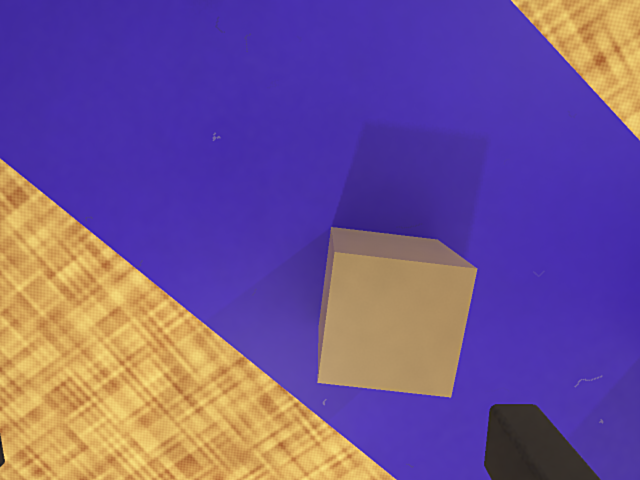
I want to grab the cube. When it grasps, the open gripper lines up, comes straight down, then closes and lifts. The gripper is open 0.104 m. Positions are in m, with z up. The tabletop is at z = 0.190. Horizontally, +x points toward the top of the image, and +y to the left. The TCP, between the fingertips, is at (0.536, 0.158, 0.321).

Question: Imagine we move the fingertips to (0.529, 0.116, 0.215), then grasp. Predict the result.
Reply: It's held firmly, and lifts cleanly.

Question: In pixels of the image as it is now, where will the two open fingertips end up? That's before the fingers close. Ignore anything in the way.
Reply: (264, 297) and (486, 299)

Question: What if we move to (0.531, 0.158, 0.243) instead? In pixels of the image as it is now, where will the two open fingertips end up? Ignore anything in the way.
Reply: (150, 317) and (409, 319)

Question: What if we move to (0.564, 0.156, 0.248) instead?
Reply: (141, 238) and (420, 239)

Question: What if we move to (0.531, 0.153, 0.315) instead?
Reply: (42, 437) and (496, 441)

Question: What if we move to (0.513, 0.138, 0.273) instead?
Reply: (179, 399) and (485, 402)

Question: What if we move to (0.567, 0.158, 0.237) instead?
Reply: (149, 225) and (409, 227)
